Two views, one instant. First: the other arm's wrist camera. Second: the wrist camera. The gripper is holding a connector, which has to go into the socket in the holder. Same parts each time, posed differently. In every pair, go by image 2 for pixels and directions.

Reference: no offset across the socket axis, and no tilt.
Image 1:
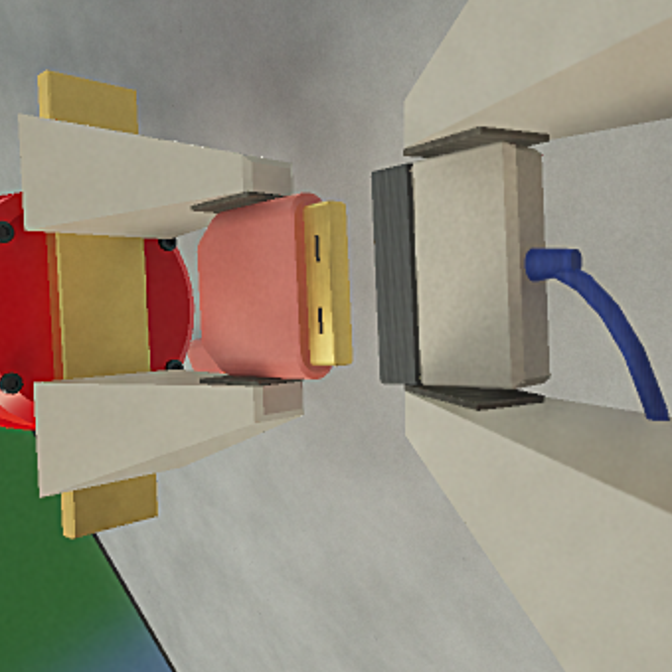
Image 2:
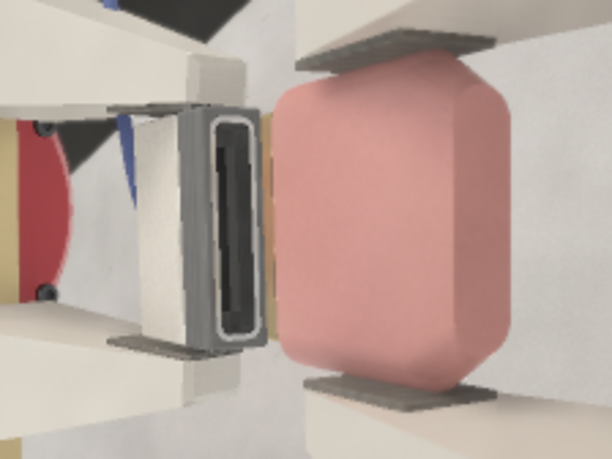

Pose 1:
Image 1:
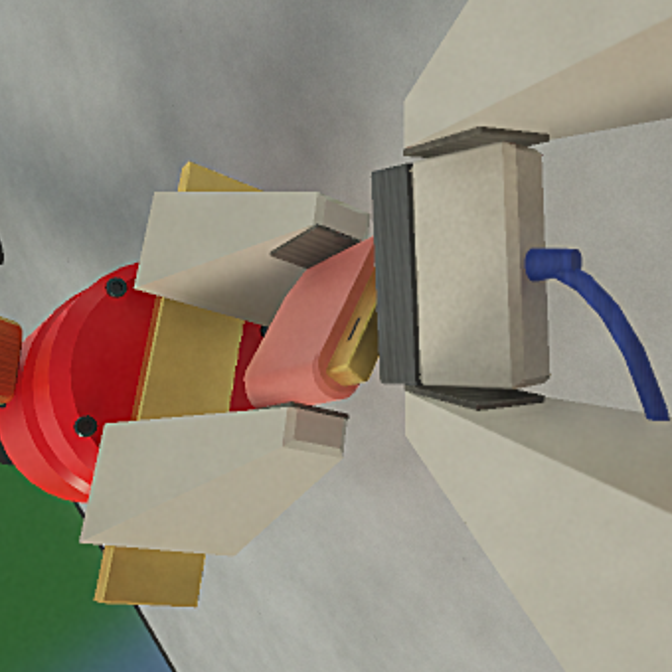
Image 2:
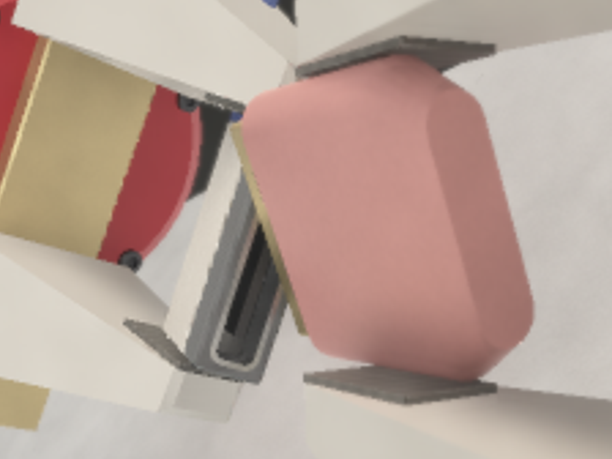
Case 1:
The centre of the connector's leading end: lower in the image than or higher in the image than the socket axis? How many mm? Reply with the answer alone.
Higher, 3.6 mm

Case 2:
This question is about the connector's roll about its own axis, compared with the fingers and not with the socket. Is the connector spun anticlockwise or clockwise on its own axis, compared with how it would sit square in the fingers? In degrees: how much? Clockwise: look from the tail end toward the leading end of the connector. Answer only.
Anticlockwise, 20°

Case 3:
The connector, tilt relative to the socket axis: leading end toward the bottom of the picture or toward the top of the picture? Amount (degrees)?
Down, 10°

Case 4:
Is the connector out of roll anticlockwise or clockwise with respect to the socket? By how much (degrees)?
Anticlockwise, 38°

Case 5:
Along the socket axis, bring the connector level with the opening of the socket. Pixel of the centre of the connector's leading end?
(277, 228)

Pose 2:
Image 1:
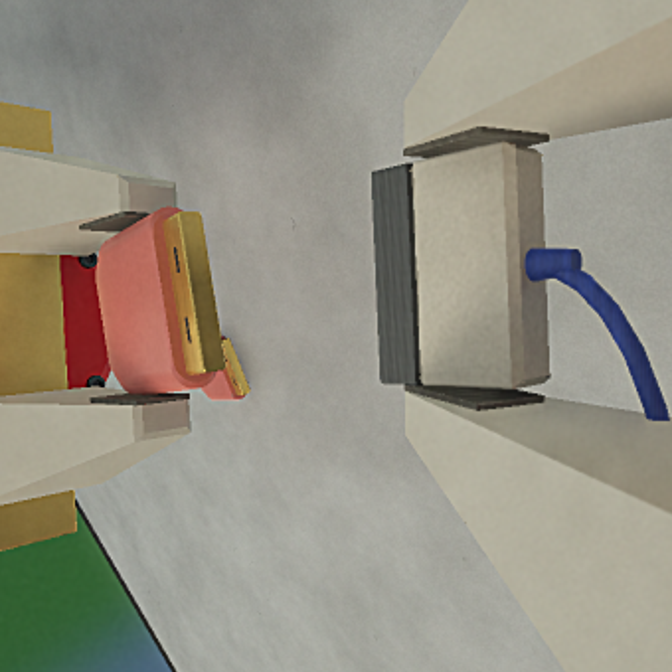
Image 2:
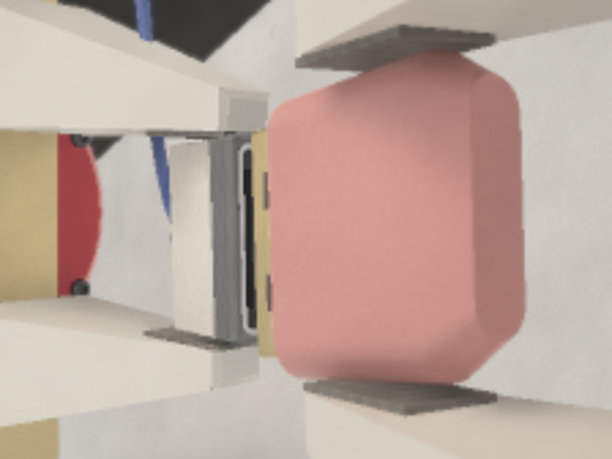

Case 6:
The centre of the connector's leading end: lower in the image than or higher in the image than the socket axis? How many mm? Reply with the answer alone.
Lower, 0.7 mm

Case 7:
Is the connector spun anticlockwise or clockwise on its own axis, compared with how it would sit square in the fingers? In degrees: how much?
Clockwise, 4°

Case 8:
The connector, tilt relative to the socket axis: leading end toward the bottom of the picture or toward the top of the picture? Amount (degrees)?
Down, 6°

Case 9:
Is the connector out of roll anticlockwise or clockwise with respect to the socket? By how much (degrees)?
Clockwise, 3°

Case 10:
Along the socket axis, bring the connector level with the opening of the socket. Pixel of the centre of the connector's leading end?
(170, 241)

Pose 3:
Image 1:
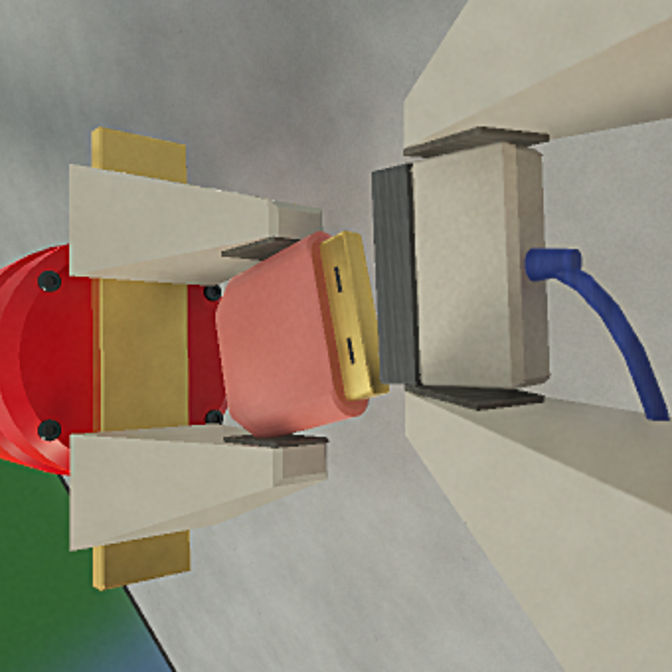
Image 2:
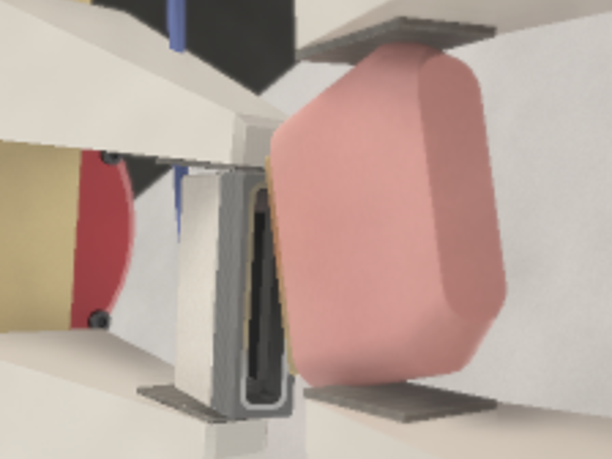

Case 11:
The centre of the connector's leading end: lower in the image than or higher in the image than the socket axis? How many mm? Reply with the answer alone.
Higher, 4.6 mm

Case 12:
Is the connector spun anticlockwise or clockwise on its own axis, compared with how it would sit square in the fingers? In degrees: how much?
0°

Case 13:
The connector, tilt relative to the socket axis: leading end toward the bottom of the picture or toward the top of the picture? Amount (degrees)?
Down, 14°

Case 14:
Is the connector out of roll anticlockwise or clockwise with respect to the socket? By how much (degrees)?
Anticlockwise, 4°

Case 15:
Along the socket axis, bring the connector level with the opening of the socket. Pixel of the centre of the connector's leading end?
(272, 261)
